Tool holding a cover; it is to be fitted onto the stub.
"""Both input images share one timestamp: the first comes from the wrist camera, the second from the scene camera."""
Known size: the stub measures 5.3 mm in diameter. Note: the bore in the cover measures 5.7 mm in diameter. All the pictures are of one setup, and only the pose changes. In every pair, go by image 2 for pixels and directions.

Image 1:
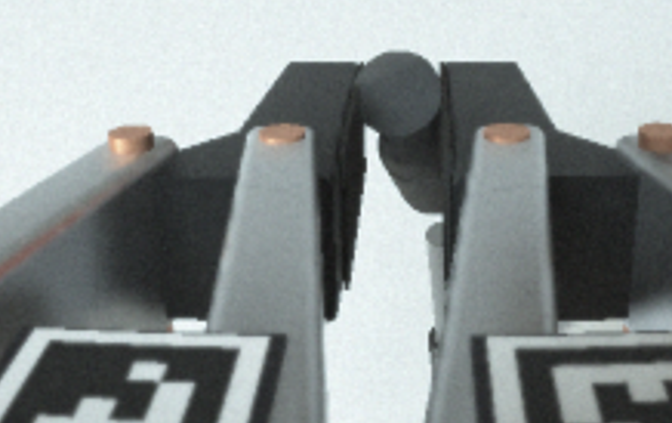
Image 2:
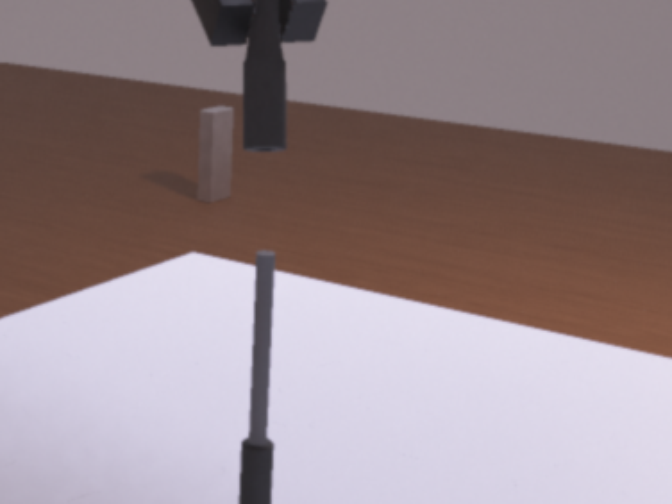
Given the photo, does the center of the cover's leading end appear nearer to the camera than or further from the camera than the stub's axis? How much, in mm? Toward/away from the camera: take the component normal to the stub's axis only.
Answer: Further, 3.8 mm
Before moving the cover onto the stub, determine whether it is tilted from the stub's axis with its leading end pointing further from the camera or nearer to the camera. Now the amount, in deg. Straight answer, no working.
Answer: Nearer, 17.0°
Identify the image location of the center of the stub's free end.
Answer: (265, 253)
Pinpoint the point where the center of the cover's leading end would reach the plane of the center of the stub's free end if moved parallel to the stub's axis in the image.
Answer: (260, 249)
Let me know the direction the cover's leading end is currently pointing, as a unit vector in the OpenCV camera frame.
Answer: [0.00, 1.00, -0.06]

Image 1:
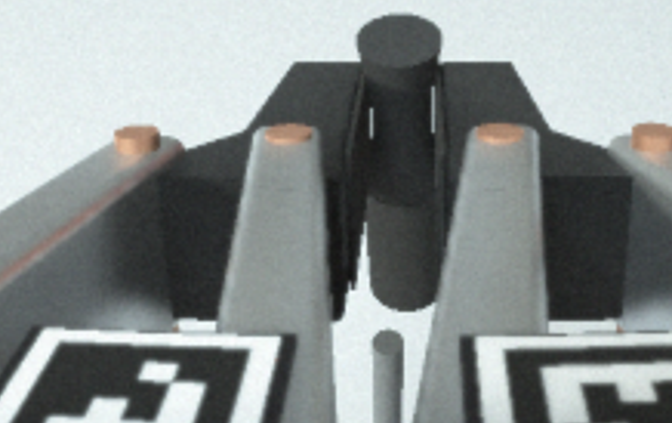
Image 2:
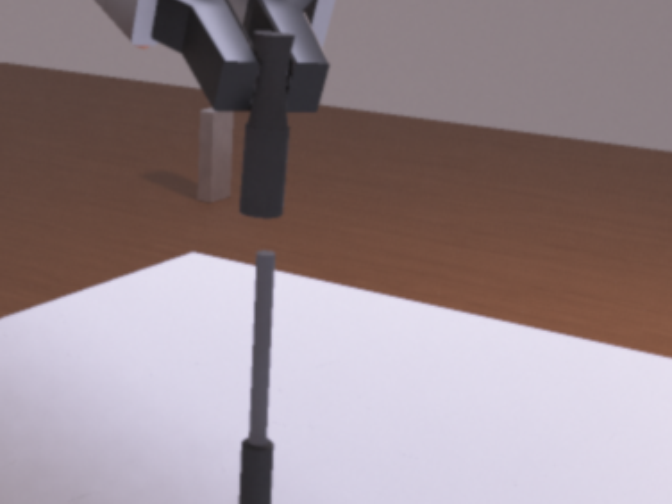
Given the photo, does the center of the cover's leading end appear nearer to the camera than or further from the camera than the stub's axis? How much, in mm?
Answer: Nearer, 3.8 mm
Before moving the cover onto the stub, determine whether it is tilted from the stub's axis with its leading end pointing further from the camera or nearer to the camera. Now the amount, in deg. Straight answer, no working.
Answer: Nearer, 0.7°
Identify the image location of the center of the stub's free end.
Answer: (265, 253)
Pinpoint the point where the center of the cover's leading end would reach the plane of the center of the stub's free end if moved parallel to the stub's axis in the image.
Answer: (259, 256)
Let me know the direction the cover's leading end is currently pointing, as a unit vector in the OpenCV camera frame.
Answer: [-0.07, 0.97, 0.22]

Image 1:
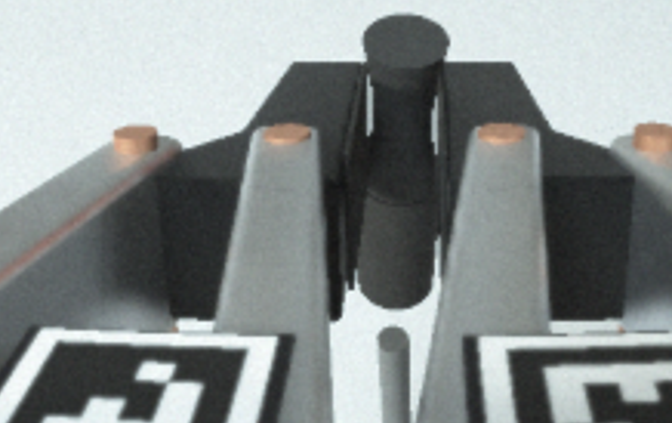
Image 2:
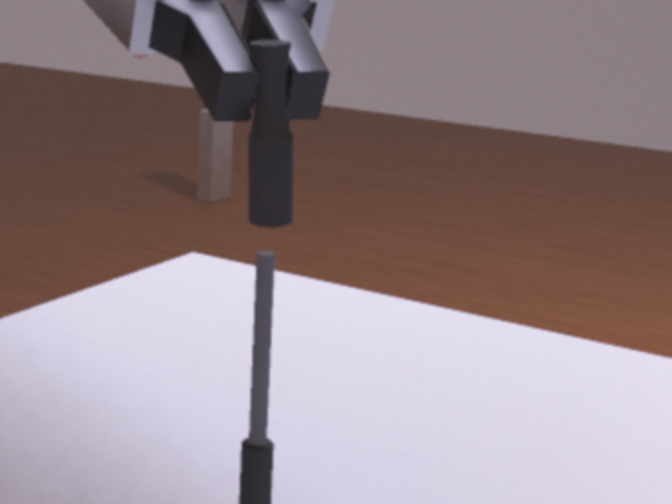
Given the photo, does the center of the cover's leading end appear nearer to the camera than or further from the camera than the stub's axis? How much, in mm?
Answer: Nearer, 4.2 mm
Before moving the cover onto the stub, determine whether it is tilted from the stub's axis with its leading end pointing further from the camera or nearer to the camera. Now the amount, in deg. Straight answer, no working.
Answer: Further, 1.1°
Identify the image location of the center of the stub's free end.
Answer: (265, 253)
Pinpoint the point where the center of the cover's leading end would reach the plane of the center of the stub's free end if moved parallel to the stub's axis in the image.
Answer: (269, 257)
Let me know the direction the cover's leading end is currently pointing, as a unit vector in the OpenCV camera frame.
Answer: [0.01, 0.97, 0.25]

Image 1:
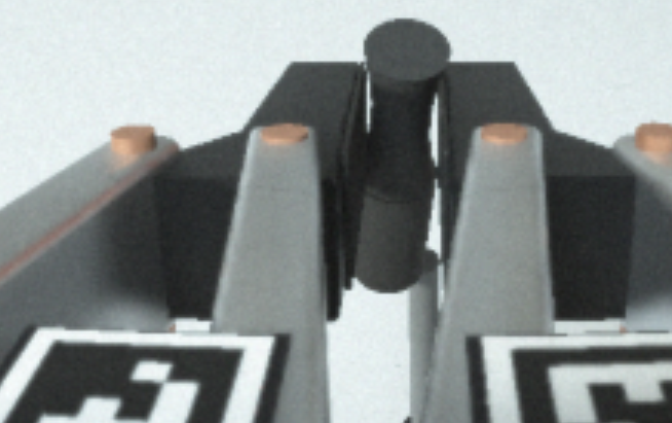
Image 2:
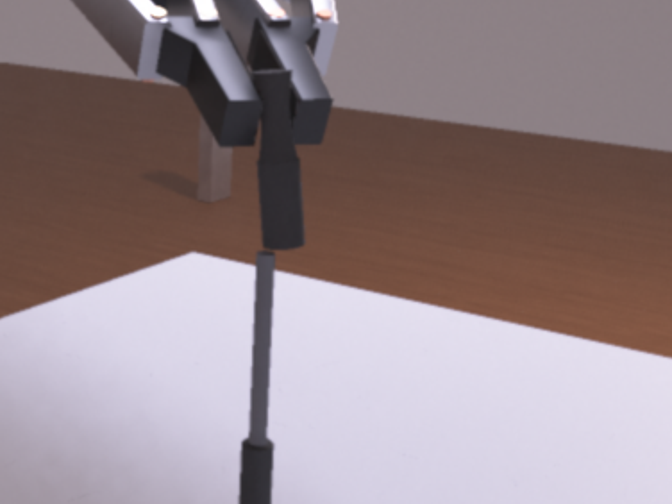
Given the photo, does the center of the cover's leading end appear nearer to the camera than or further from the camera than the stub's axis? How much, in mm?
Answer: Further, 3.7 mm
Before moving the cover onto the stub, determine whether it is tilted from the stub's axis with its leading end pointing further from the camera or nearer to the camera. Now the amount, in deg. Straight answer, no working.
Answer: Nearer, 3.2°
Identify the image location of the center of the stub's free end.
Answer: (265, 253)
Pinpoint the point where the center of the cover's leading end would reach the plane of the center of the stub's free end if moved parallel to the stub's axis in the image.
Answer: (283, 250)
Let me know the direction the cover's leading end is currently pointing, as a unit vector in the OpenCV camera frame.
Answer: [0.07, 0.98, 0.17]

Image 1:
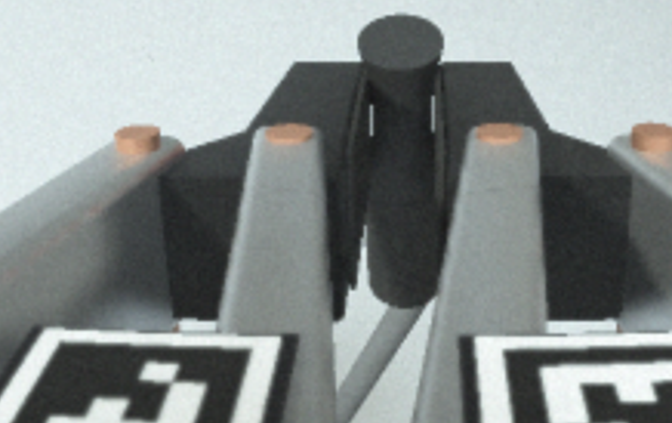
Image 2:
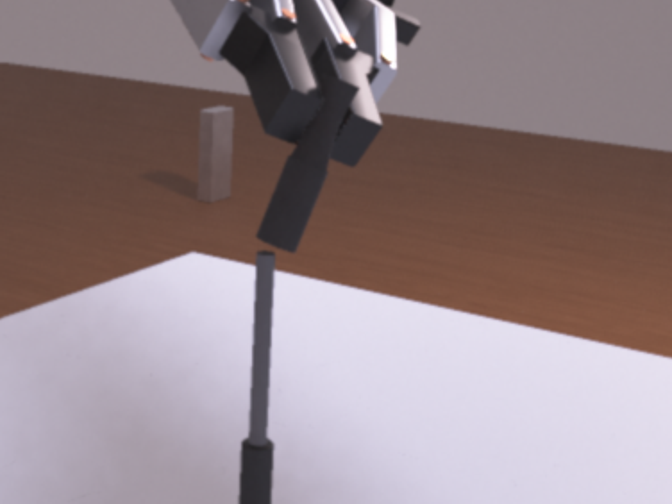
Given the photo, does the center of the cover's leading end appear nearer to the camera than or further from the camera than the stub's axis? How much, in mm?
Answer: Further, 1.0 mm
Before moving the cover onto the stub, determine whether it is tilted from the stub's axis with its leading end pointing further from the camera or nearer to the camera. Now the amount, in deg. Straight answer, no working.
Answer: Nearer, 8.8°
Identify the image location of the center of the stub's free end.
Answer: (265, 253)
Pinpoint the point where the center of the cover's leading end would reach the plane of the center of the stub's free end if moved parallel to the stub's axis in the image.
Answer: (275, 252)
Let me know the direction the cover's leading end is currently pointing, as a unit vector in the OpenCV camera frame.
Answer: [-0.37, 0.92, 0.09]

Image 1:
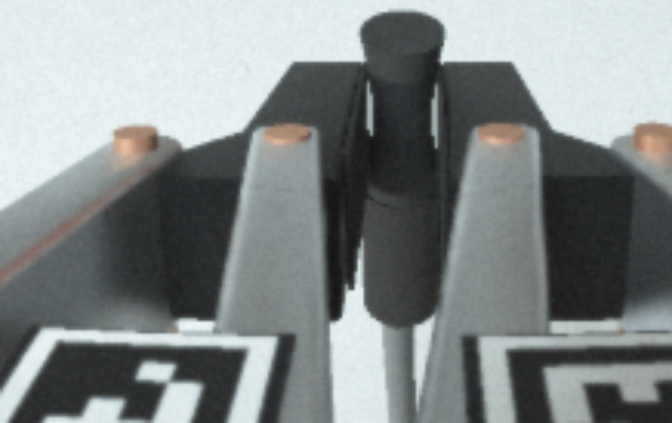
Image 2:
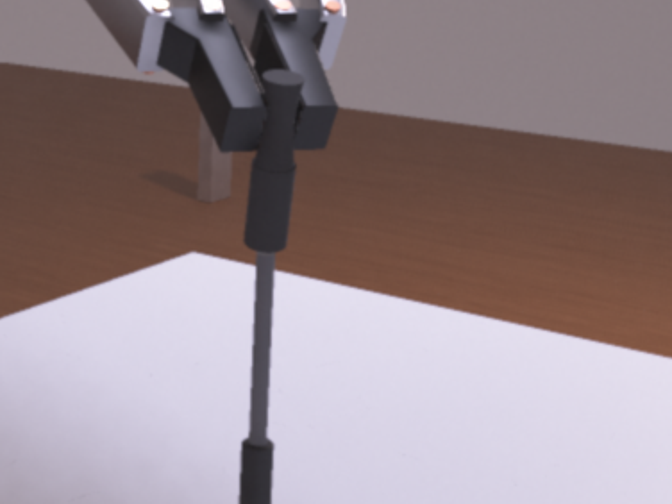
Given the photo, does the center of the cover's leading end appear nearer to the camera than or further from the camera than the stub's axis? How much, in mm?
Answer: Nearer, 1.1 mm
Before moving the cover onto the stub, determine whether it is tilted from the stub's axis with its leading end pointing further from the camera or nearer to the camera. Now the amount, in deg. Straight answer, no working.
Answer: Further, 12.3°
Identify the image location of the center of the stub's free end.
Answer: (265, 253)
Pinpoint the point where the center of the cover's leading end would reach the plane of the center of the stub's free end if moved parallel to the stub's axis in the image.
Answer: (264, 254)
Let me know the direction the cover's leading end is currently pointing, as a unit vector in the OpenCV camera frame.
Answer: [-0.08, 0.89, 0.44]
